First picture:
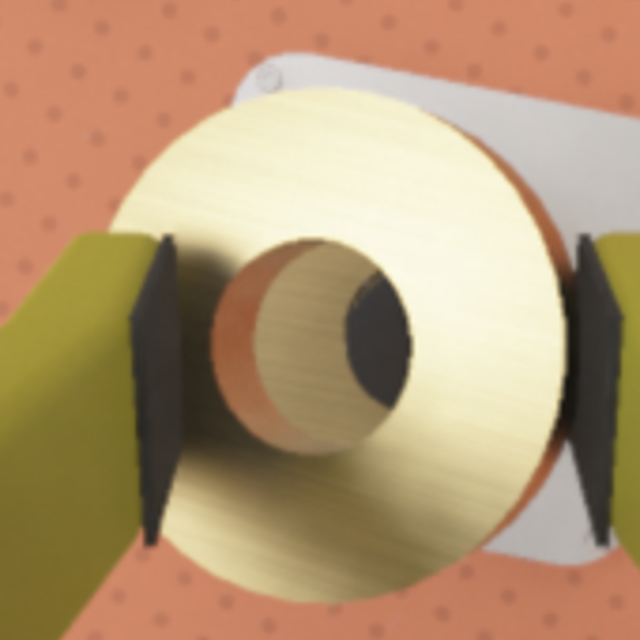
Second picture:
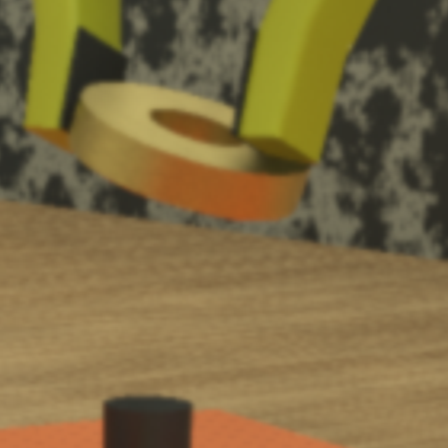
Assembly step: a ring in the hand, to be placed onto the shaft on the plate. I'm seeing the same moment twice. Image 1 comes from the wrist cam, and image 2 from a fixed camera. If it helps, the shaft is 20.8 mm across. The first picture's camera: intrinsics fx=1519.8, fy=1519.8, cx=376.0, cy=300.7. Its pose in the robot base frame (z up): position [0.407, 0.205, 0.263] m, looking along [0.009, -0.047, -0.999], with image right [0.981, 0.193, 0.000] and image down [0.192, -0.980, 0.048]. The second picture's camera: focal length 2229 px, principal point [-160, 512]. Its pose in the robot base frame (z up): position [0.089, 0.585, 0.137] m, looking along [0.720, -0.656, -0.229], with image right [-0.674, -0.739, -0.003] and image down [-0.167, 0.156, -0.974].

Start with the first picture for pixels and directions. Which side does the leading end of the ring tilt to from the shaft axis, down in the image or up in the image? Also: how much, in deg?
Down, 3 deg
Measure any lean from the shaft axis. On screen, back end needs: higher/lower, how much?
Lower, 3°
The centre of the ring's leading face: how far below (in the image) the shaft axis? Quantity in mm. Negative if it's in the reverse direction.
-4
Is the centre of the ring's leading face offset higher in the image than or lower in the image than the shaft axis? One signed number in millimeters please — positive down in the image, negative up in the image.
-4
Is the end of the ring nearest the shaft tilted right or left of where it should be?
right
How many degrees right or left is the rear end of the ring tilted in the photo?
20° left.
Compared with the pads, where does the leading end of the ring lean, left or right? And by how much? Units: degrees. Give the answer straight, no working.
Right, 20 deg
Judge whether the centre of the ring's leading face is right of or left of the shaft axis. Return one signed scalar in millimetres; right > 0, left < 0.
-9
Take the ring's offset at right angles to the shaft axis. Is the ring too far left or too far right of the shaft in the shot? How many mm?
Left, 9 mm
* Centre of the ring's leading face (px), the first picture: [347, 343]
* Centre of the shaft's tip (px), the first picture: [417, 343]
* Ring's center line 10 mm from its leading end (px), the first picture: [313, 345]
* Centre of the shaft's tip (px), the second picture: [148, 403]
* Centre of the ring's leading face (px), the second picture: [182, 172]
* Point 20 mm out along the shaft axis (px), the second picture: [150, 317]
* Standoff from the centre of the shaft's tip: 54 mm
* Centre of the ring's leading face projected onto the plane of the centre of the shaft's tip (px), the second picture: [174, 410]
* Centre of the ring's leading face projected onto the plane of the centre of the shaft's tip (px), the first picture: [354, 315]
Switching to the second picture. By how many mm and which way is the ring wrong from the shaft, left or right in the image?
6 mm right
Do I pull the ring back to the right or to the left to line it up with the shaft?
left
